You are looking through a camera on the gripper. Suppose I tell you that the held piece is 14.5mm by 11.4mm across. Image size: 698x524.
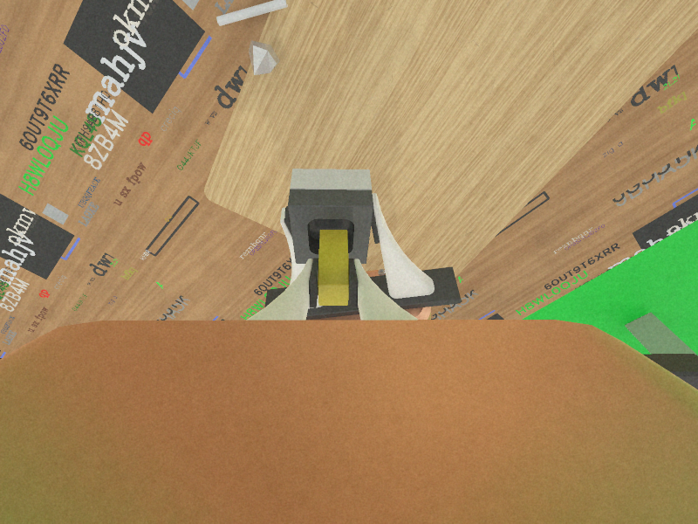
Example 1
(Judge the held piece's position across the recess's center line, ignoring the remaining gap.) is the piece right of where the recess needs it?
yes
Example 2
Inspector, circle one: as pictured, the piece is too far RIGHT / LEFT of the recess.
Right
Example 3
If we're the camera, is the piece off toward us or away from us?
away from us
